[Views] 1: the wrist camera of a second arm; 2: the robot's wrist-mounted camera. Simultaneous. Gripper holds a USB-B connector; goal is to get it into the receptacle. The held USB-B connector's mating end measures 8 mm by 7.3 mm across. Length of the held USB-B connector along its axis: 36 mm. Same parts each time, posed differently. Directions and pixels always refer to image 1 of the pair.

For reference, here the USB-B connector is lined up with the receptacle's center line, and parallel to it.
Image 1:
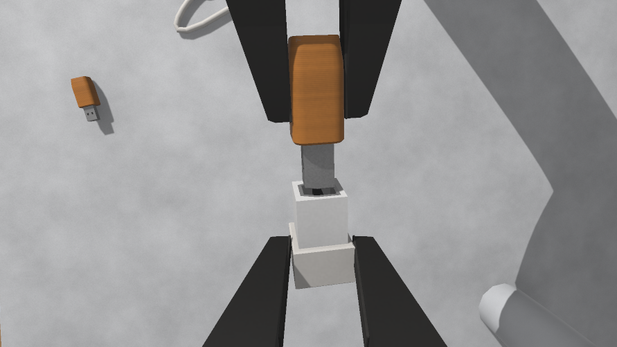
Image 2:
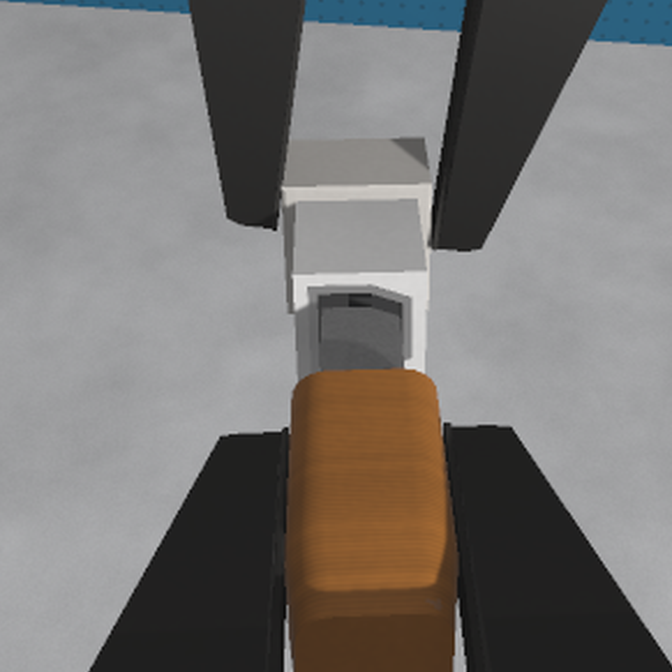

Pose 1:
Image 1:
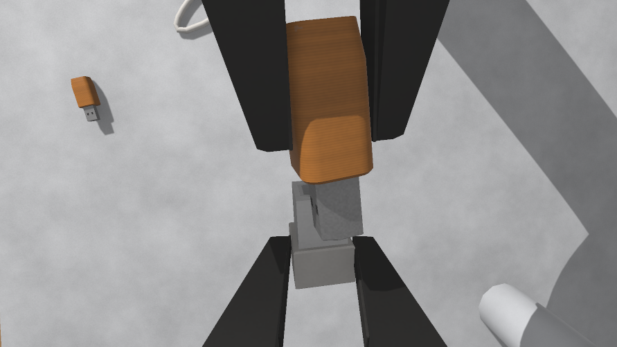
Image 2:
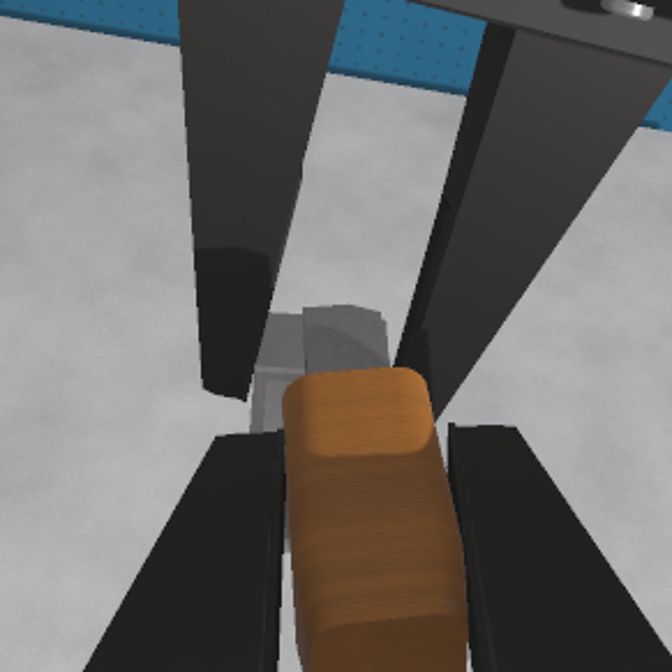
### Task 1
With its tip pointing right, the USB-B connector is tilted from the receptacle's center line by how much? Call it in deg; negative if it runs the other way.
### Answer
5

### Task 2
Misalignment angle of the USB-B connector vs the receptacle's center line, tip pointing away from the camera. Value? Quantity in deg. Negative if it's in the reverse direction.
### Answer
0
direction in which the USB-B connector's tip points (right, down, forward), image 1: [0.12, 0.95, 0.30]
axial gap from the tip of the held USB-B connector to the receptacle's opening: 2.1 mm

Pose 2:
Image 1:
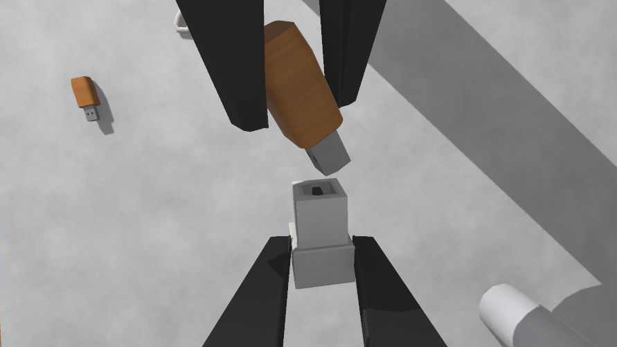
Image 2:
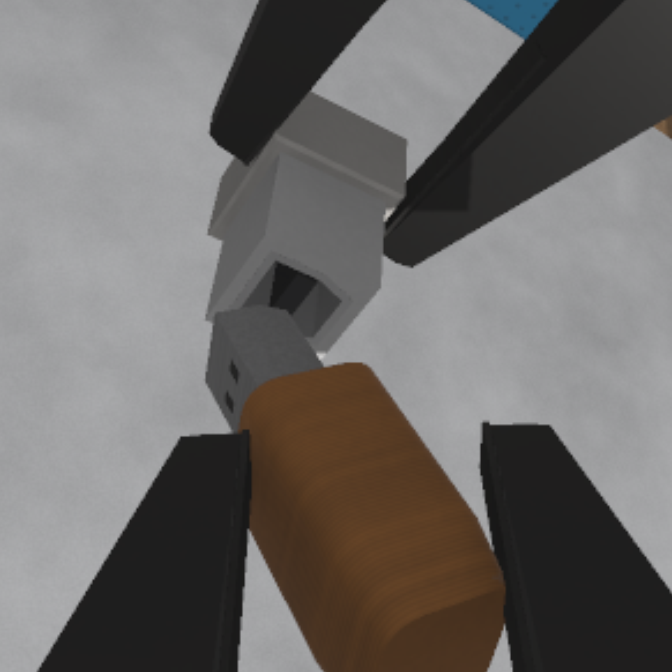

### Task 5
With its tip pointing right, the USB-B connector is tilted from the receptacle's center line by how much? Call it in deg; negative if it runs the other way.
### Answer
21

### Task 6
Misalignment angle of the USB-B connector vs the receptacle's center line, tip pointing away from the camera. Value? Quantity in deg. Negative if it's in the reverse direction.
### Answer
22
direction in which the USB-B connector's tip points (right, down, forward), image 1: [0.40, 0.71, 0.58]
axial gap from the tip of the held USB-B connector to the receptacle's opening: 6.3 mm

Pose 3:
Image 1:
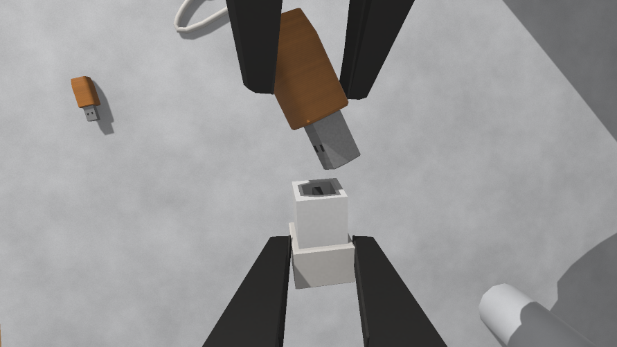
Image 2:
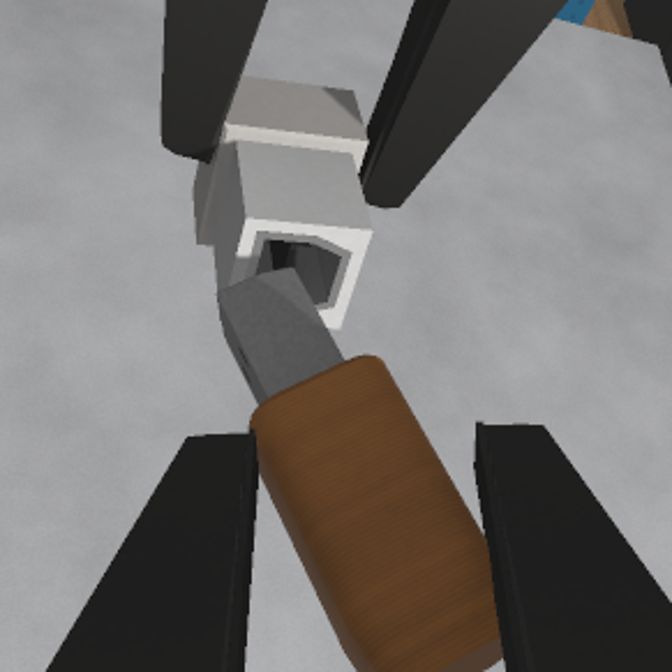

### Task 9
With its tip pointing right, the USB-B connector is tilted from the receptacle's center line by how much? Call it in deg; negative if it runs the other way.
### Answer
24

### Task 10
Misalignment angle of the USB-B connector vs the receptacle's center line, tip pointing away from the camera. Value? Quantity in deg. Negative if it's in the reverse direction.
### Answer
-7
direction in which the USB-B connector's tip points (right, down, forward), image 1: [0.43, 0.89, 0.14]
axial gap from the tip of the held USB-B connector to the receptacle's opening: 7.8 mm

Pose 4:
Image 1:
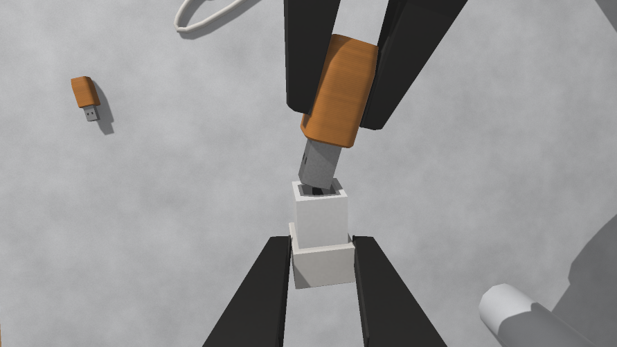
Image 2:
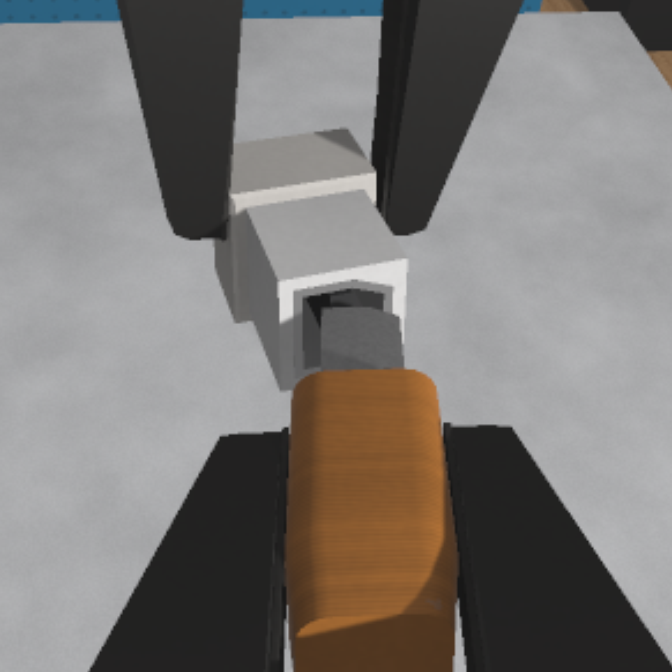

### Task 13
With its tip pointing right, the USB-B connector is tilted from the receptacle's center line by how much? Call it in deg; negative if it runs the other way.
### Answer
-17

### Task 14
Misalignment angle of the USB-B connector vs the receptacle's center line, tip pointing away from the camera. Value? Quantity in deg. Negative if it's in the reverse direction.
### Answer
-2
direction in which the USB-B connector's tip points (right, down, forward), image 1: [-0.26, 0.93, 0.26]
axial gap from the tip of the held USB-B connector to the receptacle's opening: 1.8 mm
